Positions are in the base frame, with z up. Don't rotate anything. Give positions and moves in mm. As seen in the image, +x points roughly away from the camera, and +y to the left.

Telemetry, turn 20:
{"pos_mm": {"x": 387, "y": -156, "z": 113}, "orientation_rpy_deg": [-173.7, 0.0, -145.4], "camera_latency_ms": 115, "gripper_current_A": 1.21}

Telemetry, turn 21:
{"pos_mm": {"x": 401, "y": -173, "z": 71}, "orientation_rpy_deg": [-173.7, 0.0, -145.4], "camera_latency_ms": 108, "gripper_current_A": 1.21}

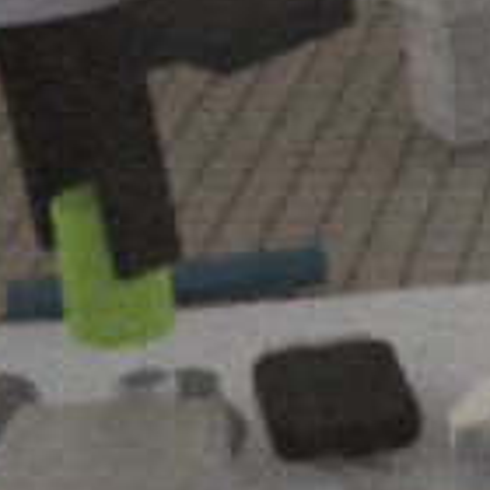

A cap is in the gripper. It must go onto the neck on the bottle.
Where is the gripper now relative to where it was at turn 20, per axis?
{"x": 14, "y": -17, "z": -42}

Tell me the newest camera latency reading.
108 ms
